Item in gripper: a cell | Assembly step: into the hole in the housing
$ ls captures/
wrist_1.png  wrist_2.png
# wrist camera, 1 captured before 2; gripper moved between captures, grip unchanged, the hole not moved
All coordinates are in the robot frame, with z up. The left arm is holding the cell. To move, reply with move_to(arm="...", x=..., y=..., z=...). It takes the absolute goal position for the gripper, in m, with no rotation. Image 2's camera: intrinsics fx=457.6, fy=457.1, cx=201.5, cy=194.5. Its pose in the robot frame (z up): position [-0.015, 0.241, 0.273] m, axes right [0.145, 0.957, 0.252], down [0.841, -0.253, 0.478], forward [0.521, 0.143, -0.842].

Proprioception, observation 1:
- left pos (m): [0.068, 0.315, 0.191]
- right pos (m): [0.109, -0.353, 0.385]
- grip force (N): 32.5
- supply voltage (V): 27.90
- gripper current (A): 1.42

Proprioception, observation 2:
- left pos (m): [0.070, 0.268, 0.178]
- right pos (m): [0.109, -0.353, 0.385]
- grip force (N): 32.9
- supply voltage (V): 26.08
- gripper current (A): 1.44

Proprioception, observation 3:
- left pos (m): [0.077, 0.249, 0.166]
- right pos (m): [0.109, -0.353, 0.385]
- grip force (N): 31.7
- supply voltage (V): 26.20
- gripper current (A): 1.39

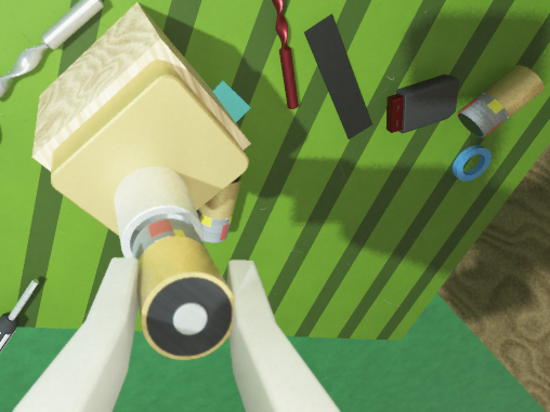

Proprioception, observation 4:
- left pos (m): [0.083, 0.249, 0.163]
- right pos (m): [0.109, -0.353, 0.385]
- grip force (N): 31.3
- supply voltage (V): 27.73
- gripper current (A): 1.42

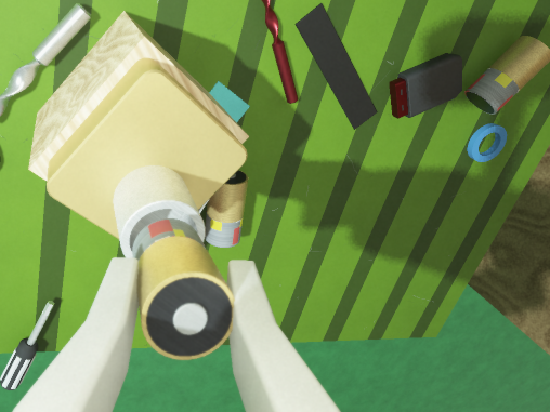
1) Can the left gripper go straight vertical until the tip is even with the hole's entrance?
move_to(arm="left", x=0.083, y=0.249, z=0.156)
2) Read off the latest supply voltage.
27.73 V
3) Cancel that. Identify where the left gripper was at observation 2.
[0.070, 0.268, 0.178]
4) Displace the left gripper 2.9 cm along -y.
move_to(arm="left", x=0.083, y=0.220, z=0.163)
